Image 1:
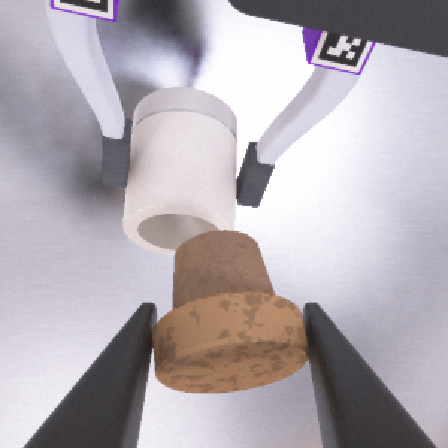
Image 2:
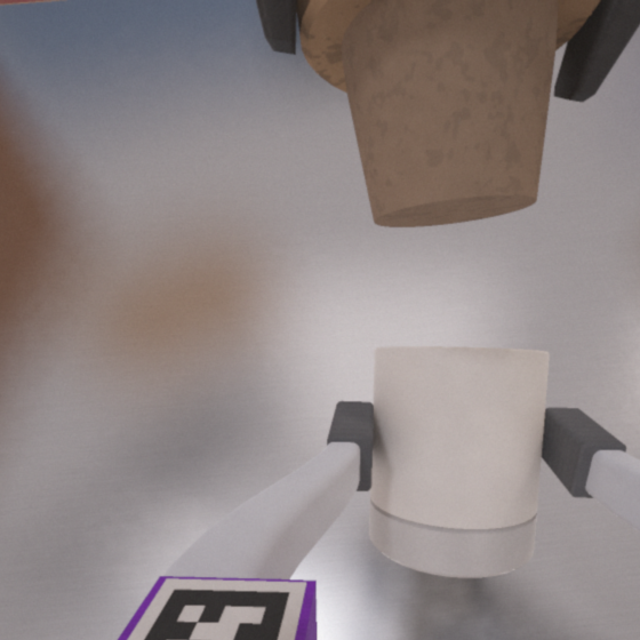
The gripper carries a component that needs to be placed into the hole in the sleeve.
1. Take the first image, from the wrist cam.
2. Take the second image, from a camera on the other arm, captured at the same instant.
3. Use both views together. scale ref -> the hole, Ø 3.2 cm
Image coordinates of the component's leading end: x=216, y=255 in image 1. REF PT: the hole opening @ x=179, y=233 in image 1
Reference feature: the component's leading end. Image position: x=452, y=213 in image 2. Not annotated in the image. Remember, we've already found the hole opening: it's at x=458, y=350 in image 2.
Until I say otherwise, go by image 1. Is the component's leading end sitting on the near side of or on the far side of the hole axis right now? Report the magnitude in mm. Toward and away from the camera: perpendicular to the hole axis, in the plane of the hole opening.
31.4 mm to the near side

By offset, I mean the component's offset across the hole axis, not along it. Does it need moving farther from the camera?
Yes.

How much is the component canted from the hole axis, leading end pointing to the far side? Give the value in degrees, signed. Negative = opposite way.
9

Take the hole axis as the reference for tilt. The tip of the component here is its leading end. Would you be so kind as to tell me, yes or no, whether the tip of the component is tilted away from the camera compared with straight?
Yes

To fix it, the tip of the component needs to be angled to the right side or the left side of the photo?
It needs to be angled to the right side.

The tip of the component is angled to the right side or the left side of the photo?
It is angled to the left side.
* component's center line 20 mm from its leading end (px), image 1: x=225, y=312
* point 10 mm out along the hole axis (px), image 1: x=177, y=257
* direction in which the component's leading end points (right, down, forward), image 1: [-0.13, -0.91, 0.40]
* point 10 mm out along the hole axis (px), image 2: x=460, y=310
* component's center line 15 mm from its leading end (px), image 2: x=447, y=112
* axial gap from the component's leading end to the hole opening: 22.0 mm
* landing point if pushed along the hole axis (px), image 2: x=445, y=343
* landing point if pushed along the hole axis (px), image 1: x=219, y=193

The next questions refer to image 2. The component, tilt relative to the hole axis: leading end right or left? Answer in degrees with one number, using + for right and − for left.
6

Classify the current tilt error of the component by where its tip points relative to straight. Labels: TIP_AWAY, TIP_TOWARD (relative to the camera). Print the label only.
TIP_AWAY

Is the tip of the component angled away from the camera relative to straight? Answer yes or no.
yes
